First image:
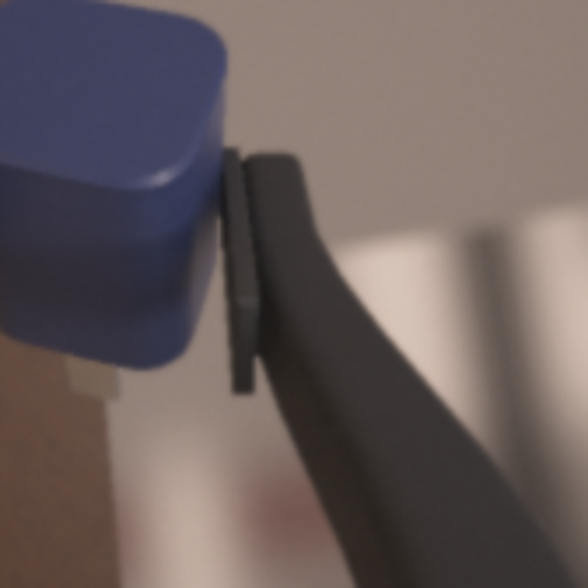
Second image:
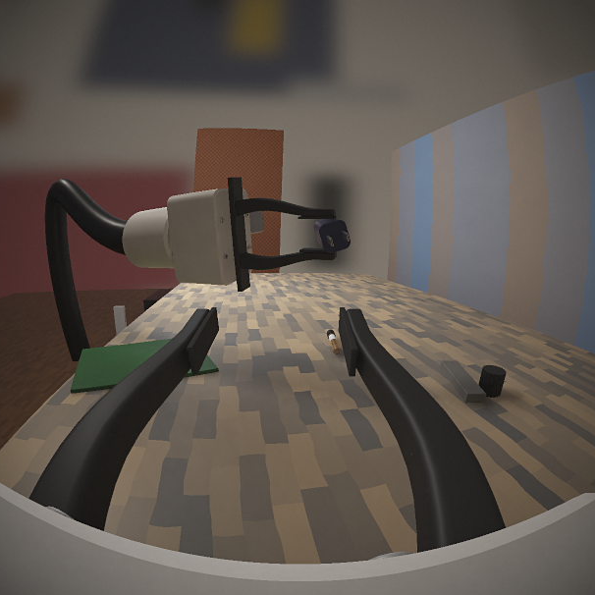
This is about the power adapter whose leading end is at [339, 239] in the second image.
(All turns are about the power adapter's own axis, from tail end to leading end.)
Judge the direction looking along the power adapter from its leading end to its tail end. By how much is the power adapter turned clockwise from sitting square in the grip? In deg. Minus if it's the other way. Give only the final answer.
-15
